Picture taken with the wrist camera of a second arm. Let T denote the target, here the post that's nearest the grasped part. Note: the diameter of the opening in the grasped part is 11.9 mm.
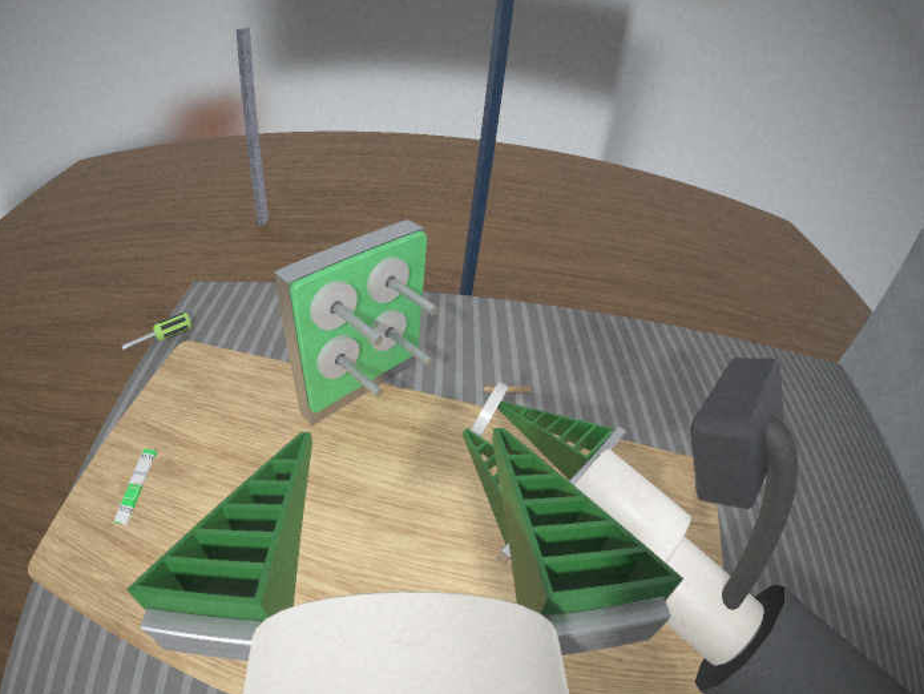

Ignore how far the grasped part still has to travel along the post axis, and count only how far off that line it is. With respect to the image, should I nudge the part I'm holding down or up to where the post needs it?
down
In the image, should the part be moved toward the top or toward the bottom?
Bottom
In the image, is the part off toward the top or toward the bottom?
Top
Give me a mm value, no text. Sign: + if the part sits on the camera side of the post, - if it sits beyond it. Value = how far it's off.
2.6
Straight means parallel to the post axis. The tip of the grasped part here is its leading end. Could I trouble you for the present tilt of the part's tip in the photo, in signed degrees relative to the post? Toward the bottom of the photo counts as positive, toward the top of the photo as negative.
+9°
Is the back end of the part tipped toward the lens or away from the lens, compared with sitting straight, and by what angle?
Away from the lens, 18°
